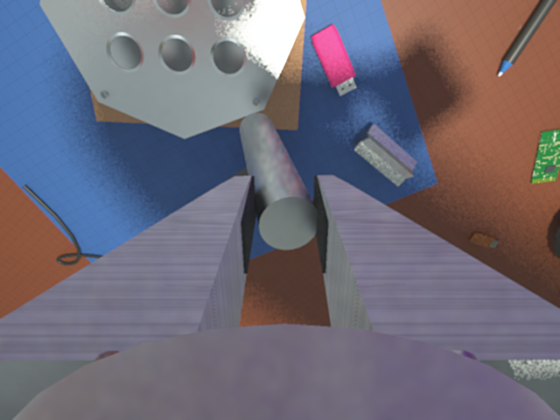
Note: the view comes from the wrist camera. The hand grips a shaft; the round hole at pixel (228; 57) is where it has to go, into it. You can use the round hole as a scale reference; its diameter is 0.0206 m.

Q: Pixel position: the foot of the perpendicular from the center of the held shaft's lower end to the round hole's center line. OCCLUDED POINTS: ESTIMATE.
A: [217, 67]
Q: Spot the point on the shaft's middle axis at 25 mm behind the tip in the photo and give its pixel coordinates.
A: [261, 143]
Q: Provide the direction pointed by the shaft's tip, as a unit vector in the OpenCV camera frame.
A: [-0.16, -0.48, 0.86]
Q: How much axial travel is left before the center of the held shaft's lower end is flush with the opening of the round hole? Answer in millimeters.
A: Can't tell exactly when looking along the axis: probably 33 to 59 mm. A look from the side would settle it.
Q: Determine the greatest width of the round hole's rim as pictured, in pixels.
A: 34
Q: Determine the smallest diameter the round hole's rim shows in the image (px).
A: 31
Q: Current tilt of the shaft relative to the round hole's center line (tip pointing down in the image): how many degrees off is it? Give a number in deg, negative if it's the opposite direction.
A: +0.4
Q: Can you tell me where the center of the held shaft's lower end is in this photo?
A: [256, 129]
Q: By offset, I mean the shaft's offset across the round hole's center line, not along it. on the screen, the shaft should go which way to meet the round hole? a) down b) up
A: b
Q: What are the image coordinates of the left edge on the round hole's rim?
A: [212, 57]
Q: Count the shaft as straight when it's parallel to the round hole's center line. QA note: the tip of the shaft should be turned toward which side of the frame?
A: Right
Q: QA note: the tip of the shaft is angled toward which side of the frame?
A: Left
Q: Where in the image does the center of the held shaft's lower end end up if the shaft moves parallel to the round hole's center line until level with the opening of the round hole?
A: [260, 110]
